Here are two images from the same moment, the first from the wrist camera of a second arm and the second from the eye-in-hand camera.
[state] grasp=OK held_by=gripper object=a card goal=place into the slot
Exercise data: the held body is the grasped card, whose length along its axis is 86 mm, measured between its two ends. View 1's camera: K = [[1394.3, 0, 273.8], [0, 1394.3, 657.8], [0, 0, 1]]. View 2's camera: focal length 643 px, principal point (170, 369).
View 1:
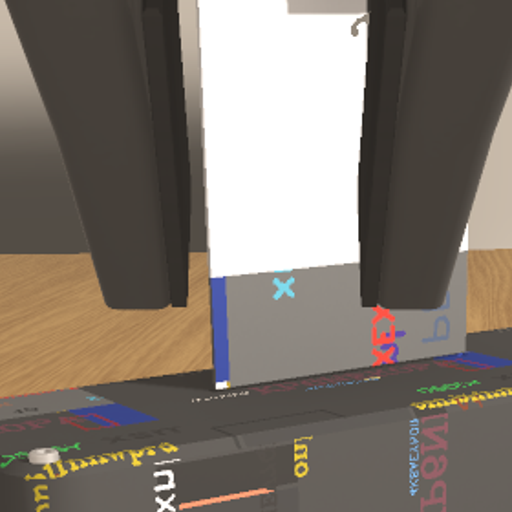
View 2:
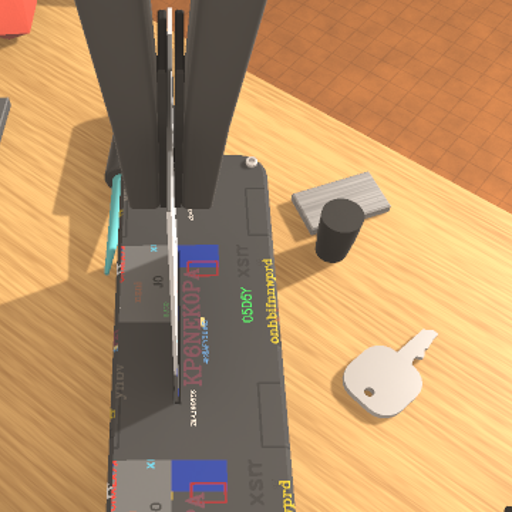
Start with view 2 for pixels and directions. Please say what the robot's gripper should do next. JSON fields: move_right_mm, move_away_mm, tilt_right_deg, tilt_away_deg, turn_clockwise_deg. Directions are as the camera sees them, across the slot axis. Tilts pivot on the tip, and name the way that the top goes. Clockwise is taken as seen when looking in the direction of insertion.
{"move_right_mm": 0.0, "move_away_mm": -0.2, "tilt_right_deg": 0, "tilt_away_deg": 0, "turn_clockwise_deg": 0}

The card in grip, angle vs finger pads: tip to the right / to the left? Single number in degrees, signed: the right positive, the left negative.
1

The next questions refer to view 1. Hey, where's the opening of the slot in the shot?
(345, 371)

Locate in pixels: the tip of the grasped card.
(345, 370)

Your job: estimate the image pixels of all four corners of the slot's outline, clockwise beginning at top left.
(216, 389), (457, 354), (462, 355), (219, 391)

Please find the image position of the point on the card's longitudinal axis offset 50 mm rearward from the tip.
(342, 68)

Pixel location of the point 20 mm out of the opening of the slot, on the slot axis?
(344, 256)

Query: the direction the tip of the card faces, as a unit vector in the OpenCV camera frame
[0.03, 0.92, 0.38]

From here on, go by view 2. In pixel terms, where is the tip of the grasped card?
(176, 322)

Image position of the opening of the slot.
(176, 322)

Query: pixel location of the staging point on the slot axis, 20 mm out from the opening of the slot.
(175, 287)

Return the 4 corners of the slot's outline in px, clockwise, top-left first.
(174, 253), (178, 253), (179, 400), (174, 400)

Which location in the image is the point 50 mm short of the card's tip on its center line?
(173, 219)

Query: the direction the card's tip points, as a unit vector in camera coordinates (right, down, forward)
[0.02, 0.43, 0.90]

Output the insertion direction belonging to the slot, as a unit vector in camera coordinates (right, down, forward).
[0.02, 0.43, 0.90]

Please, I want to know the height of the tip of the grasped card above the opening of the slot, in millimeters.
0.2 mm

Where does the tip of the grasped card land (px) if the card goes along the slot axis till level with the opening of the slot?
(176, 322)

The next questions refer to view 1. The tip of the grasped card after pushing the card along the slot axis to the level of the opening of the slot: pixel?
(345, 371)
